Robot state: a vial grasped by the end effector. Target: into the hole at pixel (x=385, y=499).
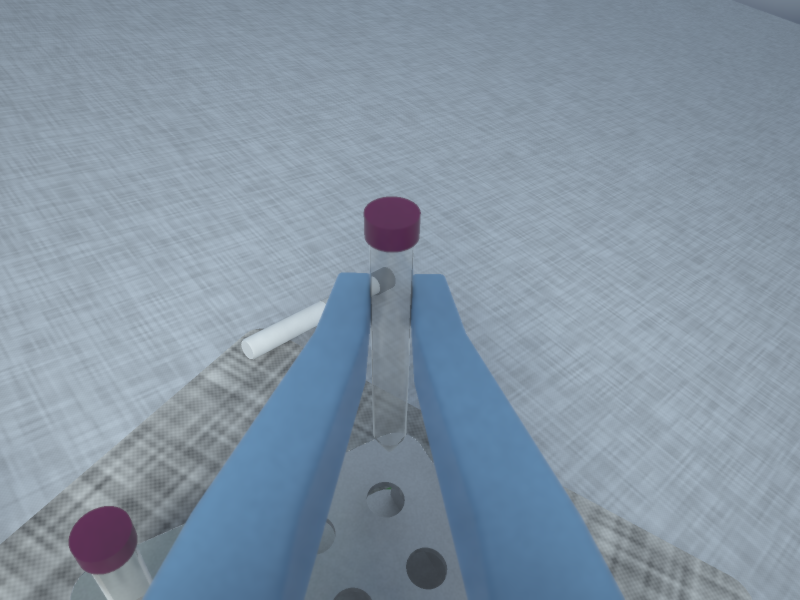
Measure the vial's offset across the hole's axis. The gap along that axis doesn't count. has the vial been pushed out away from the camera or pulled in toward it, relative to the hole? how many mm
pushed out away from the camera, 9.8 mm

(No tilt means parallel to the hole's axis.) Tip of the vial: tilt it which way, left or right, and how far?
5° to the left

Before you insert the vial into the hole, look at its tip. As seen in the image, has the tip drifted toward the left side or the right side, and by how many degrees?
The right side, 5 degrees
